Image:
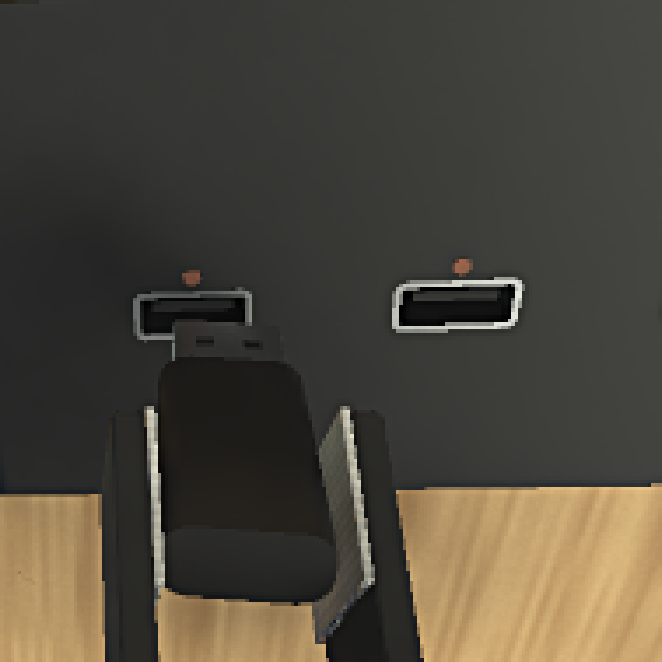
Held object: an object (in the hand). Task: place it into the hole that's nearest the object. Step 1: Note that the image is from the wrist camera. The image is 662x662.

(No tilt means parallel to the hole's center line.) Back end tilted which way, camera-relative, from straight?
Toward the camera.

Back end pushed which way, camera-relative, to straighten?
Away from the camera.

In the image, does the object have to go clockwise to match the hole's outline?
No.

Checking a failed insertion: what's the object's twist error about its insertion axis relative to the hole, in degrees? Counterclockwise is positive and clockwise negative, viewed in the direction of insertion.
-6°

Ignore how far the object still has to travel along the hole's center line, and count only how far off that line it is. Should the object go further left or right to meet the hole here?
left

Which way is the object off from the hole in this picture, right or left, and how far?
Right, 4 mm
